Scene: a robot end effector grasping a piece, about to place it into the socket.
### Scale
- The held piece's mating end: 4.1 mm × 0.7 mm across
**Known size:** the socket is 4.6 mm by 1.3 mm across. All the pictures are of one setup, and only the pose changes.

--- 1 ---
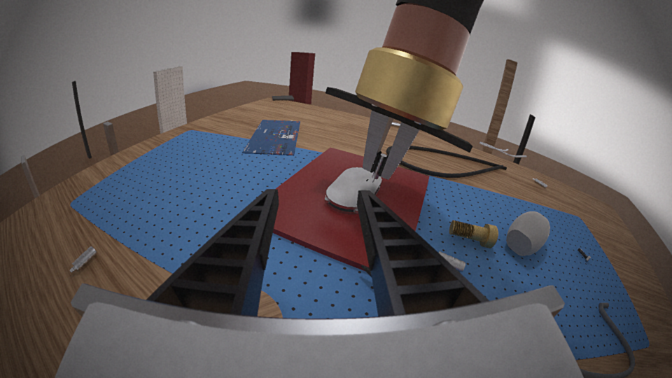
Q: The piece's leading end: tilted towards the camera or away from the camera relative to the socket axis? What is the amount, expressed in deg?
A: 9° towards

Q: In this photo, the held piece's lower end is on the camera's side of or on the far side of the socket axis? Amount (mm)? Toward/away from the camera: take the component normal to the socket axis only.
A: 4.2 mm to the camera's side
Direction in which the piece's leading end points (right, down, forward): [-0.30, 0.86, 0.42]
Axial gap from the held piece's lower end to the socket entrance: 1.6 mm

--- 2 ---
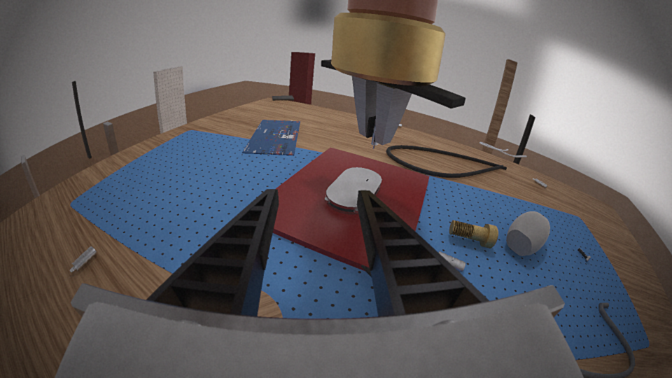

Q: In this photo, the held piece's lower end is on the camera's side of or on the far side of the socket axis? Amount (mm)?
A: 1.8 mm to the far side
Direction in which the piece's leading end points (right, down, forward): [-0.10, 0.84, 0.54]
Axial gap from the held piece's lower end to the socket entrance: 29.9 mm

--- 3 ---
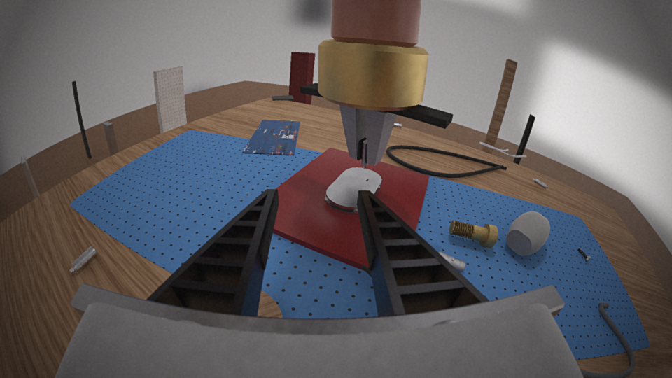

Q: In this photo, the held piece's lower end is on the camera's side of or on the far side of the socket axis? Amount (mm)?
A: 1.0 mm to the far side
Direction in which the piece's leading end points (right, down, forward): [-0.02, 0.81, 0.59]
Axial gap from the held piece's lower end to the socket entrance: 10.6 mm

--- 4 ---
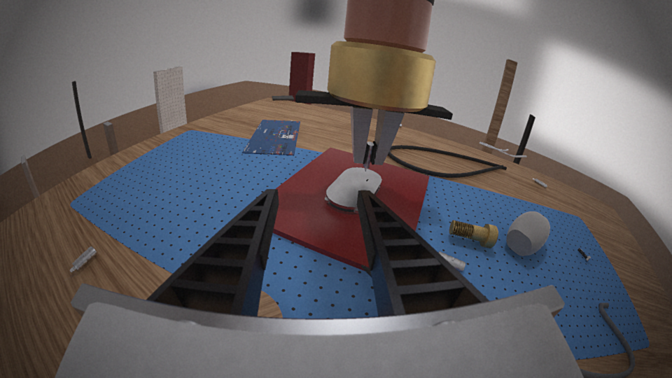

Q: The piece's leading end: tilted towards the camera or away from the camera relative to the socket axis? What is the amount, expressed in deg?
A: 0°

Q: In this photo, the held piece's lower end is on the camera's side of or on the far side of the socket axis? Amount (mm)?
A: 2.2 mm to the far side
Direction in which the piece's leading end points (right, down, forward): [-0.11, 0.83, 0.54]
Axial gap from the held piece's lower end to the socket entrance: 7.9 mm
